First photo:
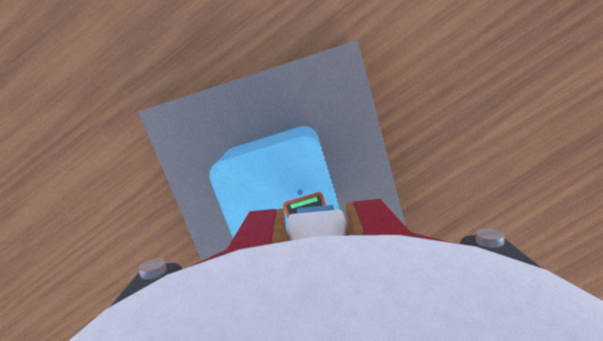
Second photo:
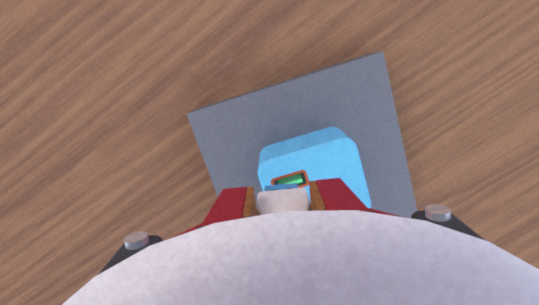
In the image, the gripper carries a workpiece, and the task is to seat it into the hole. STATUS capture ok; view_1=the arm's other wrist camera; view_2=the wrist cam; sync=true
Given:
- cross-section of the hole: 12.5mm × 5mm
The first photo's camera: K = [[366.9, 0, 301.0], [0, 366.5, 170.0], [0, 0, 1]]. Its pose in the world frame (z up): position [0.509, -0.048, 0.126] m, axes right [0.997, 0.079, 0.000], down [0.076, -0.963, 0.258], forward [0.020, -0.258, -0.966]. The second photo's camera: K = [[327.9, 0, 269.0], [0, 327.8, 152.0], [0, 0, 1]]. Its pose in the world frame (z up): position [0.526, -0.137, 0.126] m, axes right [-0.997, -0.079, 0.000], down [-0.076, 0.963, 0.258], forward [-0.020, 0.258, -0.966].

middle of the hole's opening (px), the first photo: x=304, y=205
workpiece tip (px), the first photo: x=315, y=212
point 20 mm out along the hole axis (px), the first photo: x=305, y=229
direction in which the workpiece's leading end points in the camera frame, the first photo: [0.01, -0.25, 0.97]
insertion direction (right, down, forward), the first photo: [0.00, -0.26, 0.97]
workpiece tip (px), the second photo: x=281, y=189
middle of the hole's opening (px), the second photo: x=289, y=182
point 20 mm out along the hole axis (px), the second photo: x=293, y=203
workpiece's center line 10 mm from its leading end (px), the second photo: x=282, y=200
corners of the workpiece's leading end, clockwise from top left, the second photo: x=264, y=185, x=297, y=182, x=298, y=193, x=266, y=196
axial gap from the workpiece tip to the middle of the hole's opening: 7.1 mm
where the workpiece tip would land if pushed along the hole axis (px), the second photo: x=280, y=183
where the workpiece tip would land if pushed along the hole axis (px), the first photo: x=314, y=205
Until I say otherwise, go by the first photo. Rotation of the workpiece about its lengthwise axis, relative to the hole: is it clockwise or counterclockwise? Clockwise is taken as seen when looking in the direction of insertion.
clockwise
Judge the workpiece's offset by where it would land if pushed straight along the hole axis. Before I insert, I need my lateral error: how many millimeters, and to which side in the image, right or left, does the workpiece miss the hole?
3.6 mm, right
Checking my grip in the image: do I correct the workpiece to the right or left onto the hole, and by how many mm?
Left, 3.6 mm
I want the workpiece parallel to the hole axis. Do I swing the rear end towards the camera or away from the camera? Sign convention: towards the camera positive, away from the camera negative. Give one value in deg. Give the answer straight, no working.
-0.4
